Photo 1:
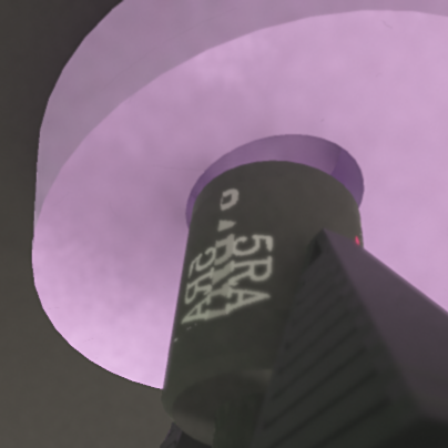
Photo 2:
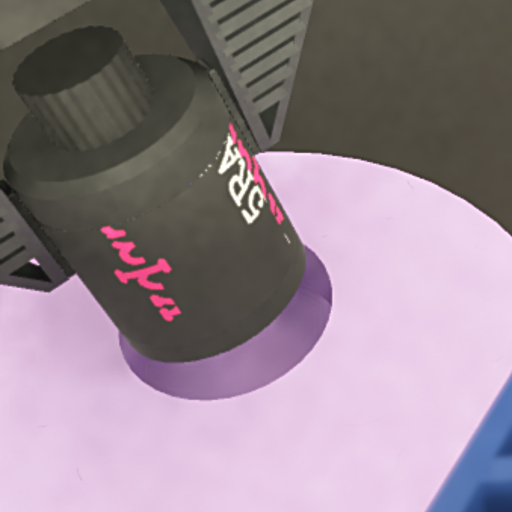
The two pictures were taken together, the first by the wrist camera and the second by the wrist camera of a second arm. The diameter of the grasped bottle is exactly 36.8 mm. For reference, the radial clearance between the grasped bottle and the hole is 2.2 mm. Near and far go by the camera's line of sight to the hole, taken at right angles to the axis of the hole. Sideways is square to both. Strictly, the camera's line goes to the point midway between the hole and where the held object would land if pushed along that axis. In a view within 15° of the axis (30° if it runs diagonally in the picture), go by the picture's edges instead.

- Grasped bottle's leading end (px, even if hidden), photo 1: (276, 219)
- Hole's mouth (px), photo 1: (277, 207)
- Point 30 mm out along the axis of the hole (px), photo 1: (310, 315)
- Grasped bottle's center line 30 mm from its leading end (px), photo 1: (273, 334)
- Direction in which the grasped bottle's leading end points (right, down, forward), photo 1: [0.00, -0.77, 0.64]
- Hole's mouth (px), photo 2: (227, 309)
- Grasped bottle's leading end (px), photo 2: (219, 293)
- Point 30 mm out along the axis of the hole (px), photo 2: (188, 212)
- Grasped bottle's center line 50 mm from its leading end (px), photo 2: (93, 99)
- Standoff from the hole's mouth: 4.1 mm
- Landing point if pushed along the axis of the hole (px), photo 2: (224, 305)
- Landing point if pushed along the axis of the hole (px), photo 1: (272, 206)
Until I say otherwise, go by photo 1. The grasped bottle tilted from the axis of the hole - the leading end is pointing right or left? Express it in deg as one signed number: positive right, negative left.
13
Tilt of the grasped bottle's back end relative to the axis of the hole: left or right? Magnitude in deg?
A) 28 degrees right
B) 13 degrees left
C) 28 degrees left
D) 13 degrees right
B
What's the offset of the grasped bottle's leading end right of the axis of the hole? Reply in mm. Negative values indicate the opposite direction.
-0.9
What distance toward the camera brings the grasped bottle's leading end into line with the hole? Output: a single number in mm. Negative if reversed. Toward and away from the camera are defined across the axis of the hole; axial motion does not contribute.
-0.8
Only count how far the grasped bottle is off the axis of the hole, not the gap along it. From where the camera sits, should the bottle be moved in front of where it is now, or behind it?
behind
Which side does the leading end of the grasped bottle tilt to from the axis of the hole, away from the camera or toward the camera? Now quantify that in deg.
Away, 4 degrees
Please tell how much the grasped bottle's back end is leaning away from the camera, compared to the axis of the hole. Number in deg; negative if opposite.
-4
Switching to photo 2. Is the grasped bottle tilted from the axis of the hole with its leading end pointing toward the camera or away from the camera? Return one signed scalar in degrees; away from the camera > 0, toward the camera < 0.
-11
